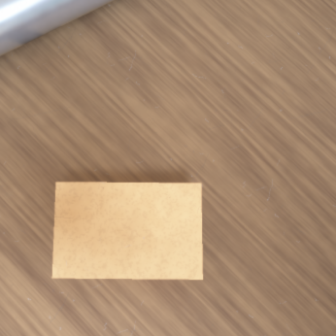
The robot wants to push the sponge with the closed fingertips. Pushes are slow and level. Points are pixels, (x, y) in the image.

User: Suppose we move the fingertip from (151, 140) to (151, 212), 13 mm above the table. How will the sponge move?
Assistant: It slides, and turns clockwise by about 15° (seen from above).
